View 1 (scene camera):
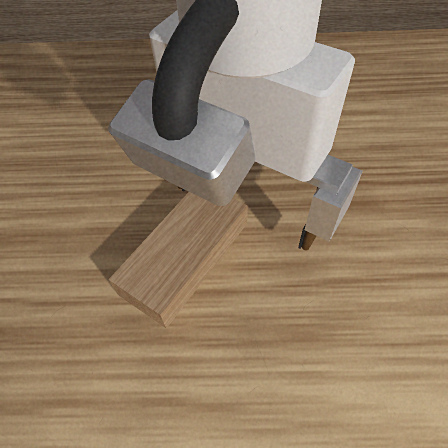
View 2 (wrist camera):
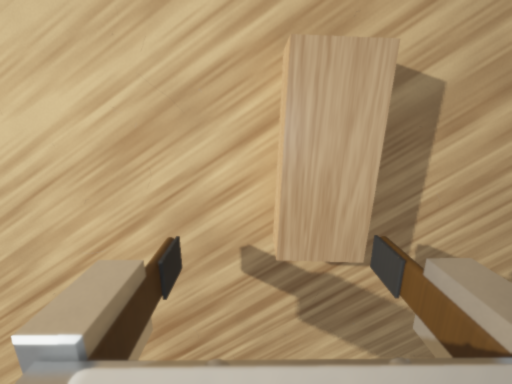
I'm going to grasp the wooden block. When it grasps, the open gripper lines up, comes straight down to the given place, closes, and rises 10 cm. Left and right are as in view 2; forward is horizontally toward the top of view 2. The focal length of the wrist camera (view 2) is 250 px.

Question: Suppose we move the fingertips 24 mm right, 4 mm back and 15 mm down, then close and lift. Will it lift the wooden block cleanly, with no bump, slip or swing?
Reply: Yes
